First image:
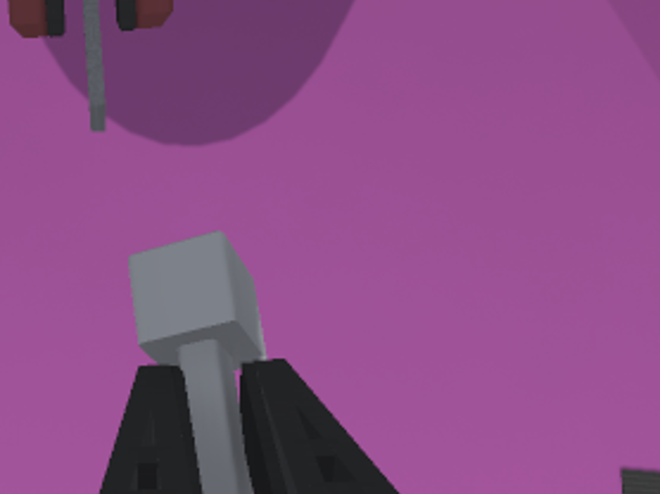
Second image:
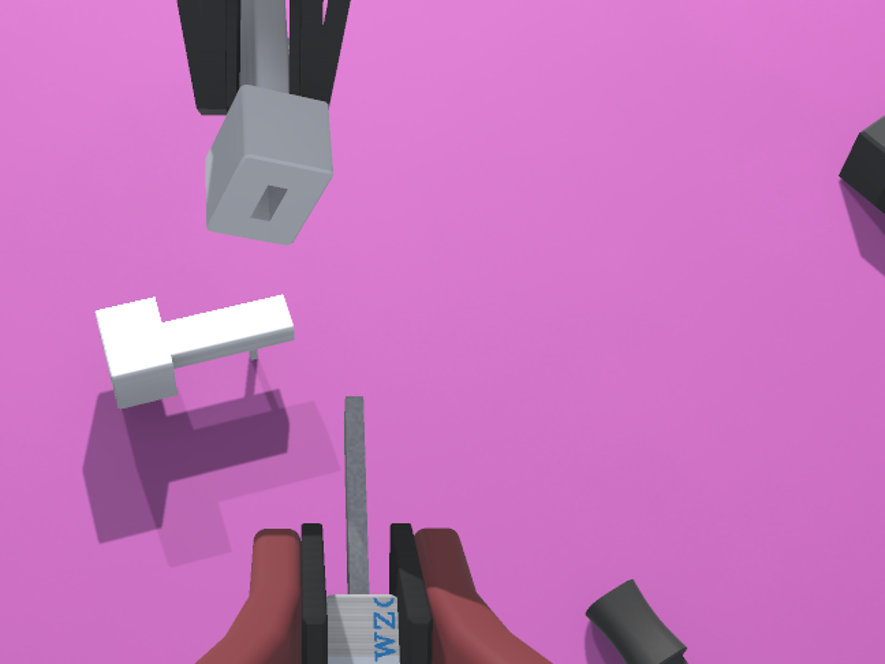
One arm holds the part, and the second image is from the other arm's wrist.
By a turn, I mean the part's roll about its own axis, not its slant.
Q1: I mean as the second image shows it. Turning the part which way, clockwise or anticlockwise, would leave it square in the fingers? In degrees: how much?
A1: anticlockwise, 20°
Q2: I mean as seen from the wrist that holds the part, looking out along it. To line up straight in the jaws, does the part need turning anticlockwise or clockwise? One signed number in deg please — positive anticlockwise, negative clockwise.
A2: -20
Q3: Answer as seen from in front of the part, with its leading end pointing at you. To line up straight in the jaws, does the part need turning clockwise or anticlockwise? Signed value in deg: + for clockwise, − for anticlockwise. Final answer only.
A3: -20
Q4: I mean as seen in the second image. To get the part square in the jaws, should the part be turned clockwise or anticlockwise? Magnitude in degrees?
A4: anticlockwise, 20°
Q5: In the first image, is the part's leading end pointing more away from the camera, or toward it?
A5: away
